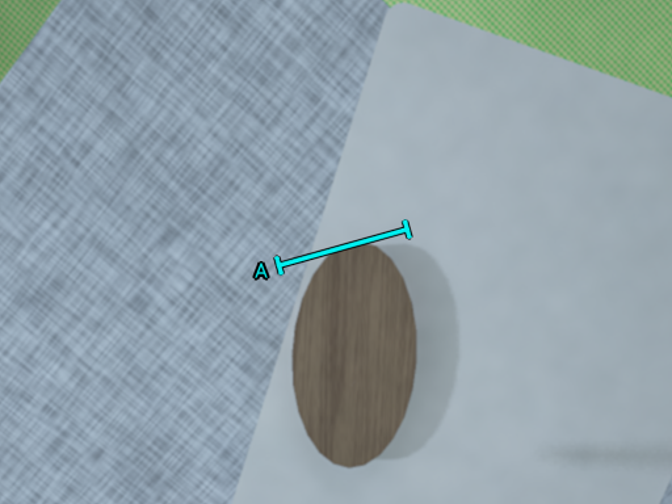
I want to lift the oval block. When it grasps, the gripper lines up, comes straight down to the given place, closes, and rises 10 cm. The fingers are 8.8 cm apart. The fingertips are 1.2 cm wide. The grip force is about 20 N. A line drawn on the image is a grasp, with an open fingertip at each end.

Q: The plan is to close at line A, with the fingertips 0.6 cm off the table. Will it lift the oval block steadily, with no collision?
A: No
